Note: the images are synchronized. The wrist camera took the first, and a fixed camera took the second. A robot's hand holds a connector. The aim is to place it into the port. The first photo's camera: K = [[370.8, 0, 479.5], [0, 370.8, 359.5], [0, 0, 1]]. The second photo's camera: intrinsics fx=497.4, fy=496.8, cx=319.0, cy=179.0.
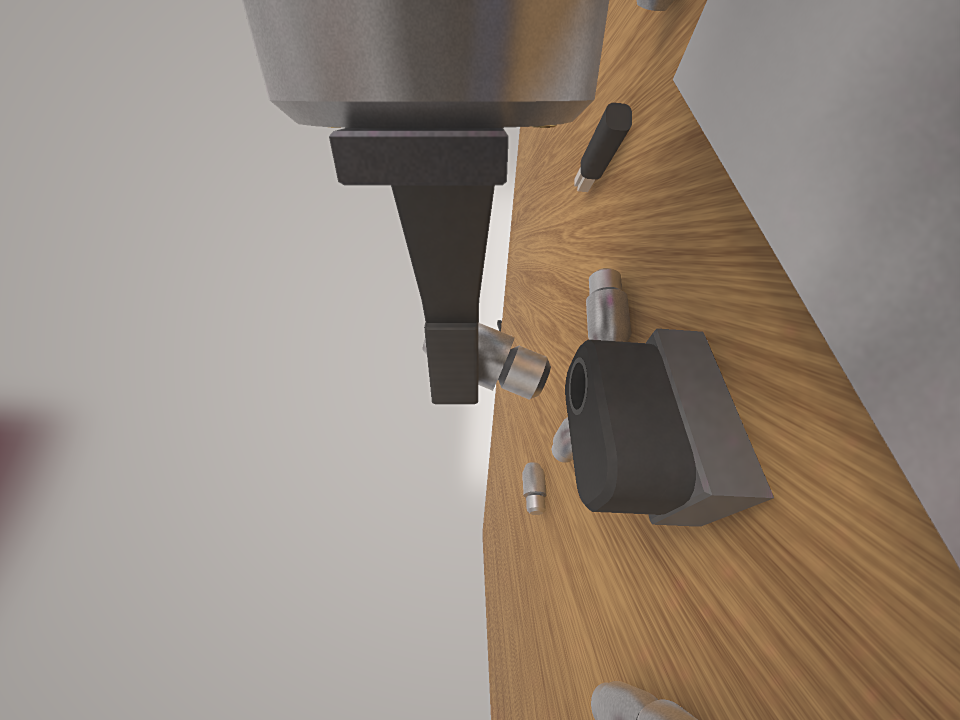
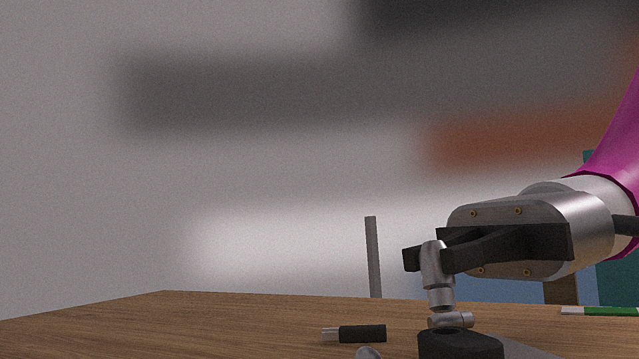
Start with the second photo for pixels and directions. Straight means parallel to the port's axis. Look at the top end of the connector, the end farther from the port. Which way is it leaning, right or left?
Left
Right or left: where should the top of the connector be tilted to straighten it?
right
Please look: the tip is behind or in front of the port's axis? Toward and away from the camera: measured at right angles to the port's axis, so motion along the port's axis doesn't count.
behind
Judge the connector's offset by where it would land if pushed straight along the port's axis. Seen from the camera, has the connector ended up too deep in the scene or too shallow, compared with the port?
Too deep
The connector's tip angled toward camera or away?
toward
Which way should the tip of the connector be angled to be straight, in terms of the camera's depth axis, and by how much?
Away from the camera, 19°
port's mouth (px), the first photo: (577, 386)
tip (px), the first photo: (544, 380)
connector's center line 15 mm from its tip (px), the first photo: (501, 363)
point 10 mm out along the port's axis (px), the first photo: (546, 384)
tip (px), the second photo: (443, 311)
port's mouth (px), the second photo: (446, 331)
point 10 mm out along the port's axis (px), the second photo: (444, 313)
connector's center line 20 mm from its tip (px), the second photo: (437, 276)
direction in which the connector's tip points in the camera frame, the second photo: [0.05, 0.91, -0.41]
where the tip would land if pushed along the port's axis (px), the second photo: (445, 331)
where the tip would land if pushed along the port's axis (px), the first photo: (577, 382)
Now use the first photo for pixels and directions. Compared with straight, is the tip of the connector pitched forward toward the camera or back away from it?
The tip is pitched forward toward the camera.
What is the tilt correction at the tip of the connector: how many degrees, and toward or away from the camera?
5° away from the camera
